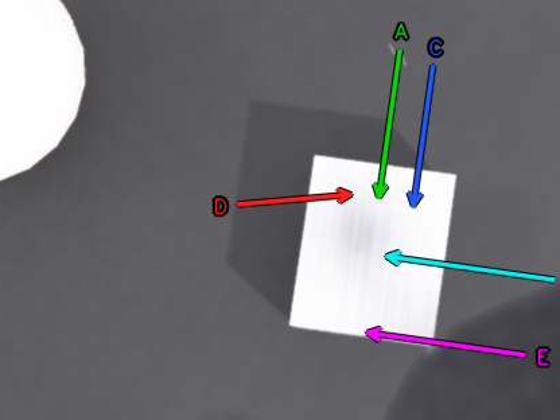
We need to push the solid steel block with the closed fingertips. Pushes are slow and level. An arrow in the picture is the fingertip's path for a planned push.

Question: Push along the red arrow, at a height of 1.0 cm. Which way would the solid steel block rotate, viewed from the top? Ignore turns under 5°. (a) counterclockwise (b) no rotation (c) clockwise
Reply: c
